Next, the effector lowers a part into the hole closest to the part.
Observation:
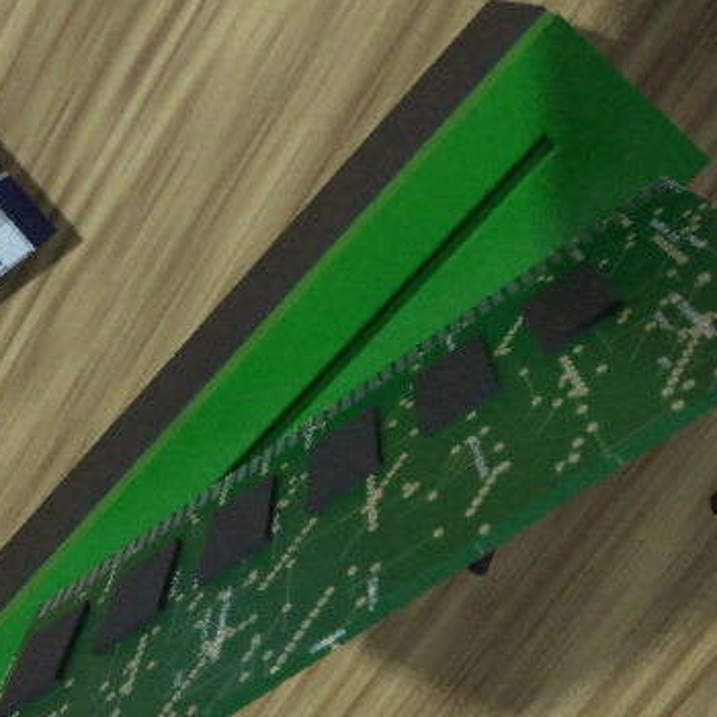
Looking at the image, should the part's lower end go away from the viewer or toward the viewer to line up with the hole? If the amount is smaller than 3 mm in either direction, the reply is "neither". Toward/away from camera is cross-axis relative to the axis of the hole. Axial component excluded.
Away

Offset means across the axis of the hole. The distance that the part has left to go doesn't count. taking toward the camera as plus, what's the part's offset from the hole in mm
+4.5 mm

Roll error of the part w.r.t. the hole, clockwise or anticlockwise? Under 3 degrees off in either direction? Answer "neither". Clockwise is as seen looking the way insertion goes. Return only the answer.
Clockwise

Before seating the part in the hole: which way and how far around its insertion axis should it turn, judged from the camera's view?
counterclockwise 12°
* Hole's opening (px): (297, 410)
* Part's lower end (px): (335, 408)
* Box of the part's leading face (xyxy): [53, 187, 652, 603]
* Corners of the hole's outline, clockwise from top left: (533, 148), (544, 158), (93, 636), (82, 628)
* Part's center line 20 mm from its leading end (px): (333, 496)
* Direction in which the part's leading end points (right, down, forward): [-0.01, -0.27, 0.96]
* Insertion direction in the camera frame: [-0.01, -0.27, 0.96]
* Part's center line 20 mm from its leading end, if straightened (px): (334, 495)
